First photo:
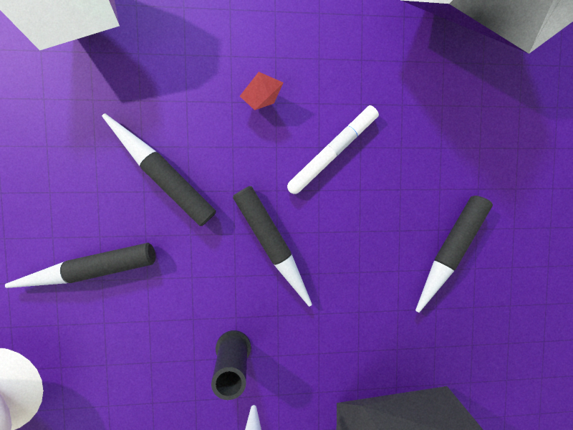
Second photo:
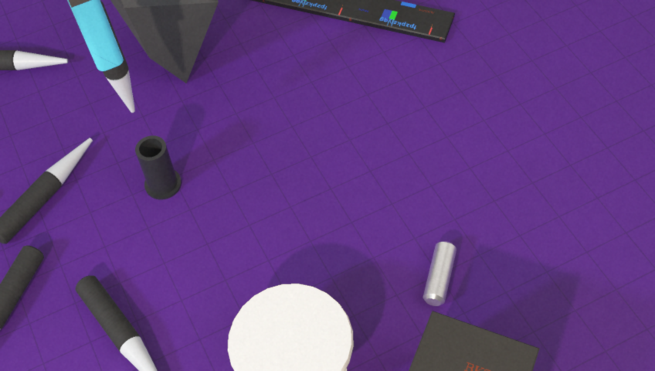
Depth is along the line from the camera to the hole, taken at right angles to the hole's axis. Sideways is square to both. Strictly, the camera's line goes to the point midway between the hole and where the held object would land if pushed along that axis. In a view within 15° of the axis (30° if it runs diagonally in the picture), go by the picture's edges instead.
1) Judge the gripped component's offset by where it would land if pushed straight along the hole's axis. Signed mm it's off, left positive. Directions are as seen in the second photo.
2.3 mm
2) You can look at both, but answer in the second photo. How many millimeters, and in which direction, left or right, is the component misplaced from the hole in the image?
2.3 mm, left
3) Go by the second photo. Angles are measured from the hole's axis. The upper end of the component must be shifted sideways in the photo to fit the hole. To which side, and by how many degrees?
Right, 2°
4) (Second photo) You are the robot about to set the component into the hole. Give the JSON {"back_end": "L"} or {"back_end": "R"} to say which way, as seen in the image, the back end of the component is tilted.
{"back_end": "L"}
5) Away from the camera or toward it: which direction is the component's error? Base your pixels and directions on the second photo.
Away from the camera.
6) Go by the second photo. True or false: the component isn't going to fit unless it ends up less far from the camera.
True
